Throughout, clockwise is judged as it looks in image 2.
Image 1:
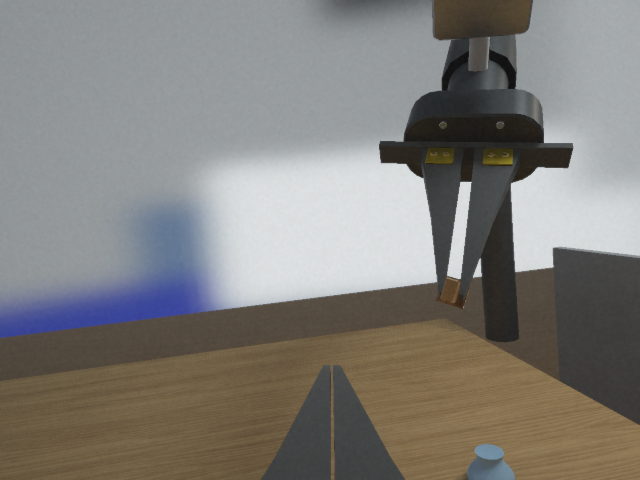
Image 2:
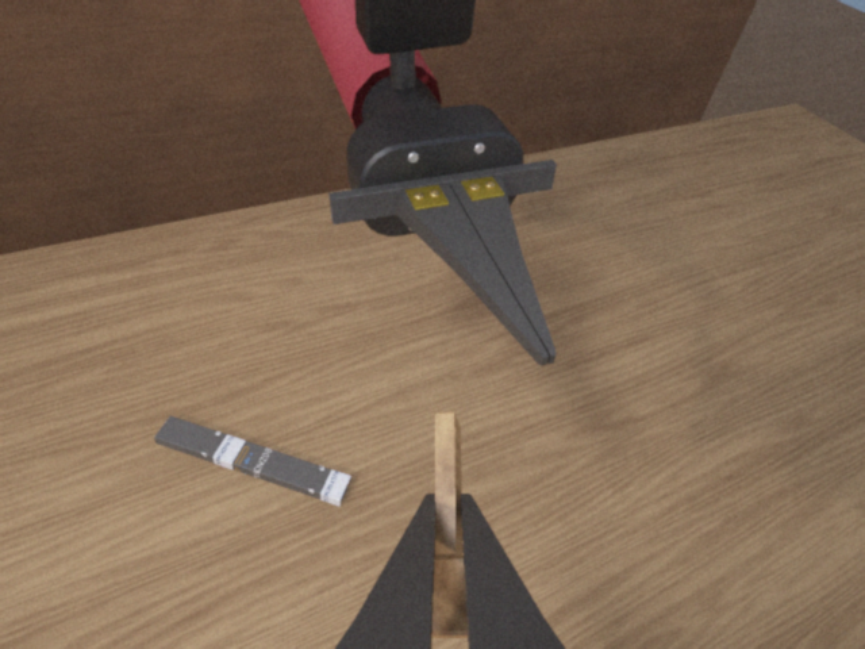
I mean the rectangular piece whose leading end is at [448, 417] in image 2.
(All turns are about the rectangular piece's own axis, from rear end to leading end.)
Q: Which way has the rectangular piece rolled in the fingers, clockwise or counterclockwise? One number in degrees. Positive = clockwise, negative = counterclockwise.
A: -11
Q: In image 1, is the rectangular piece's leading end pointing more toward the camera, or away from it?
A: toward
